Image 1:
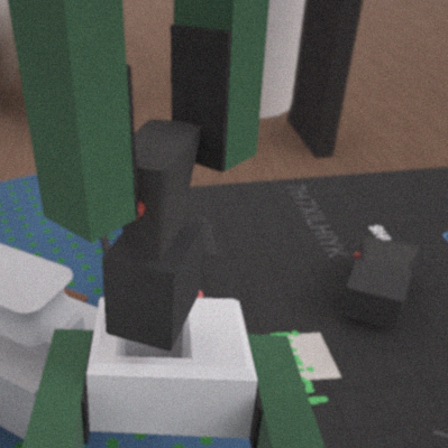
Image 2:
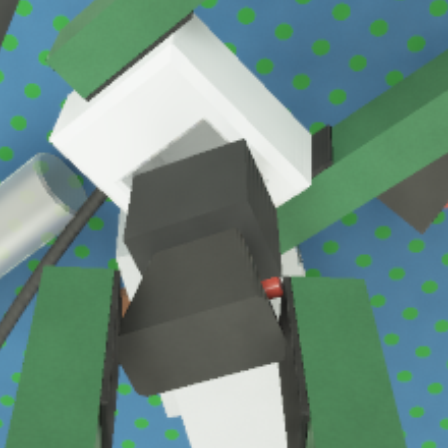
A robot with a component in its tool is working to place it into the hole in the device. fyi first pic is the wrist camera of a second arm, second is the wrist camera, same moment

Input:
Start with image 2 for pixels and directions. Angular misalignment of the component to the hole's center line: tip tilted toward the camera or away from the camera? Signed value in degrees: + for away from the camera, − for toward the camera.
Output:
4.3

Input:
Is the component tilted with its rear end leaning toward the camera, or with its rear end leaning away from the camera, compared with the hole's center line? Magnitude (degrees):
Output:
toward, 4.3°

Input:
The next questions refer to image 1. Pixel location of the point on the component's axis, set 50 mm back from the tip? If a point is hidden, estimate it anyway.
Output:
(157, 144)

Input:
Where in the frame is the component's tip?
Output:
(154, 315)

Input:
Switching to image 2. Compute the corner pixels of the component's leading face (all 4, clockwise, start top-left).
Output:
(137, 174), (242, 138), (272, 206), (169, 239)

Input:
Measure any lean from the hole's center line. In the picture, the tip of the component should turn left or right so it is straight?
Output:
right

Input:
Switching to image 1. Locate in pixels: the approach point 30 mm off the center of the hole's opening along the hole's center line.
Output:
(155, 235)

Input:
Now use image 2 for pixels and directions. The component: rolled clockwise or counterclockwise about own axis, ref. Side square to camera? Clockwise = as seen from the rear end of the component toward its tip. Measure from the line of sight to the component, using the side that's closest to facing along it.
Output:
counterclockwise

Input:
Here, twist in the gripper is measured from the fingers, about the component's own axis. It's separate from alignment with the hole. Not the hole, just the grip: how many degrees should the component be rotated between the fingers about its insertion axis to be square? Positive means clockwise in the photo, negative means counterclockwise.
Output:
24.3°

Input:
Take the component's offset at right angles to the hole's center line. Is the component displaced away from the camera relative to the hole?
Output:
No

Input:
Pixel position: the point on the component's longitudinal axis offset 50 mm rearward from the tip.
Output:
(199, 346)

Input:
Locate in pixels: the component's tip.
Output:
(204, 190)

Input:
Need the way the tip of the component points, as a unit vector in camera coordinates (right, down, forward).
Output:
[0.13, -0.45, 0.88]

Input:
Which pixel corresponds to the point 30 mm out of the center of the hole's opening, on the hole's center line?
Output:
(173, 268)

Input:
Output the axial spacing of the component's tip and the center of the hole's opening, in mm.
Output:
8 mm

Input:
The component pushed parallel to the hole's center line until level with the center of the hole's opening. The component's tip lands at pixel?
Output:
(208, 169)

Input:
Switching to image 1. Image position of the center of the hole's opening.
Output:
(154, 327)

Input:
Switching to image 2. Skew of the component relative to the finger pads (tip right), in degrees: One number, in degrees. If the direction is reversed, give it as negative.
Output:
1.8

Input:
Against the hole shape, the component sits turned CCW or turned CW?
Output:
CW

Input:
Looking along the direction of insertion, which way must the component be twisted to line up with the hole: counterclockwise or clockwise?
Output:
counterclockwise

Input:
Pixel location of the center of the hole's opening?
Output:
(190, 182)

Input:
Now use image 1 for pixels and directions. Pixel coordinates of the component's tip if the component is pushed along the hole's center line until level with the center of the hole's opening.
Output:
(153, 338)

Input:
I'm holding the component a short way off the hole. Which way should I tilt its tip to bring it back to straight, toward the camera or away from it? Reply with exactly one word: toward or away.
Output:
toward

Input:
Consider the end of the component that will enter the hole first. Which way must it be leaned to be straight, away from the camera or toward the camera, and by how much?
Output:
Toward the camera, 5.7°

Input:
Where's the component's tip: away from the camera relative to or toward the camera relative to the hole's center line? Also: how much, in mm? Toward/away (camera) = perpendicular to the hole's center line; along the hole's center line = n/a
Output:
toward, 5 mm

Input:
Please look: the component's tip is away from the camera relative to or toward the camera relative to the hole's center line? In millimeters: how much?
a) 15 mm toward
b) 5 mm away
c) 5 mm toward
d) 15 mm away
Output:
c
